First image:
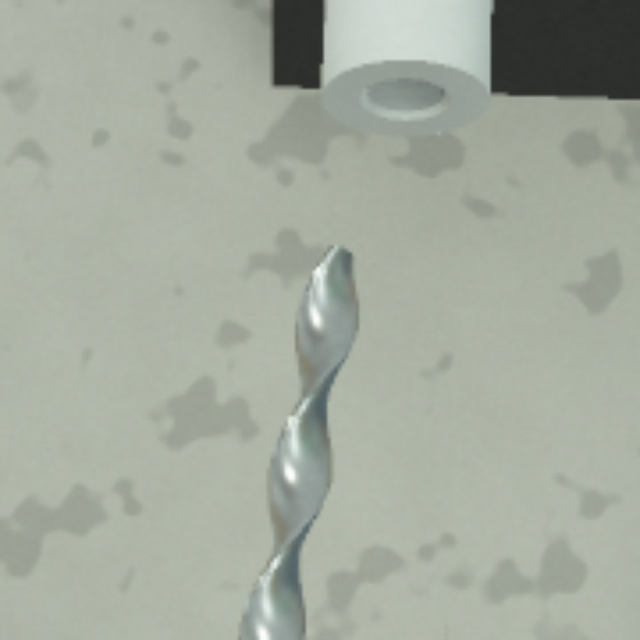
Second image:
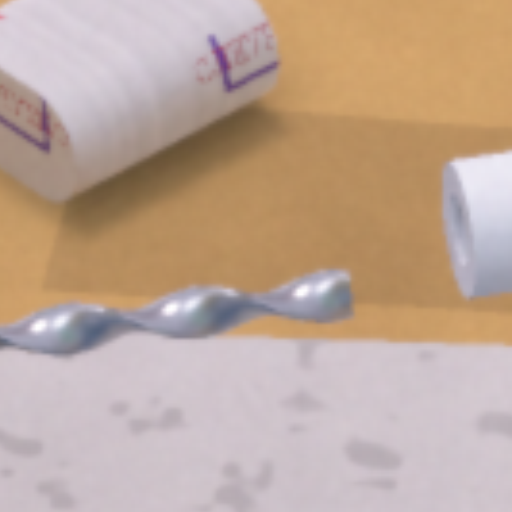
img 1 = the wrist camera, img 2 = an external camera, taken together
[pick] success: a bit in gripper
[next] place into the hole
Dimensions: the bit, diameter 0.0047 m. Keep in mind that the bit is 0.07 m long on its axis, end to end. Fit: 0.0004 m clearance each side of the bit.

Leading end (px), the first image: (339, 255)
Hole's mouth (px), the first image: (405, 99)
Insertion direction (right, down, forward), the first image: [0.06, -0.94, 0.33]
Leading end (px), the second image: (351, 293)
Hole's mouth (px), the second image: (458, 230)
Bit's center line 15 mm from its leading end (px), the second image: (183, 314)
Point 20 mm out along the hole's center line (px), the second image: (235, 263)
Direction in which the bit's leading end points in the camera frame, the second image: [0.99, -0.13, 0.03]
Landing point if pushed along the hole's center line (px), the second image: (447, 279)
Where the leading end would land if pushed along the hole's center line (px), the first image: (343, 148)

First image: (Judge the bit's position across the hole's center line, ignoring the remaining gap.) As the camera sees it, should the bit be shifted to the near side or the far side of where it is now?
the near side

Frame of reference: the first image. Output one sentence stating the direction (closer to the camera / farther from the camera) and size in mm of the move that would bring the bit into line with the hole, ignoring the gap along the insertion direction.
Move it 8.4 mm closer to the camera.

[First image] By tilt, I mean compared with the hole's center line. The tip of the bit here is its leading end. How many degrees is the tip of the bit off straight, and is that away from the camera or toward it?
3.7°, toward the camera

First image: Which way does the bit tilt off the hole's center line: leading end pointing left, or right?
Right

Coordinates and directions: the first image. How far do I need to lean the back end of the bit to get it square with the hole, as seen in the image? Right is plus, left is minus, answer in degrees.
7.5°

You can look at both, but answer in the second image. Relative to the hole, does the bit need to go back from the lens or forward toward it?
Forward toward the lens, 8.5 mm.

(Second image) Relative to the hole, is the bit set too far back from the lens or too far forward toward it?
Too far back from the lens, 8.5 mm.
